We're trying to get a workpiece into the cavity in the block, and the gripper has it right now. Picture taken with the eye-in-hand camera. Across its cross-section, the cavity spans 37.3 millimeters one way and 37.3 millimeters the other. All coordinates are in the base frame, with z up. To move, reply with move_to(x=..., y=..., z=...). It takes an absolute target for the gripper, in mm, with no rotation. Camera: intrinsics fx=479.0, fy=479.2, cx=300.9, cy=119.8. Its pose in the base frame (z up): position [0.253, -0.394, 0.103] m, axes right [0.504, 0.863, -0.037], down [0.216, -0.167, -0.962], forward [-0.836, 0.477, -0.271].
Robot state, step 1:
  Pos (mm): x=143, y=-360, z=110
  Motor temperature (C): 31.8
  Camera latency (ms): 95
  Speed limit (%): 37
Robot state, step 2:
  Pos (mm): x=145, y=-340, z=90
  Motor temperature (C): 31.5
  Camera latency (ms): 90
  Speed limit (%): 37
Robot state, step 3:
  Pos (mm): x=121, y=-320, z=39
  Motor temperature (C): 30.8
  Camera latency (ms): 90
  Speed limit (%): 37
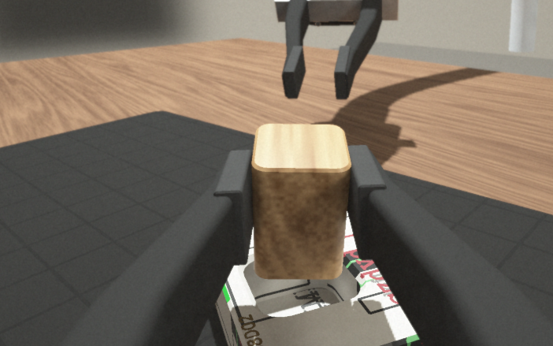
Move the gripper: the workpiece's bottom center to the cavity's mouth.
move_to(x=120, y=-319, z=29)

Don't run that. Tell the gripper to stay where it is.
move_to(x=121, y=-320, z=39)

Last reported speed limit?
37%
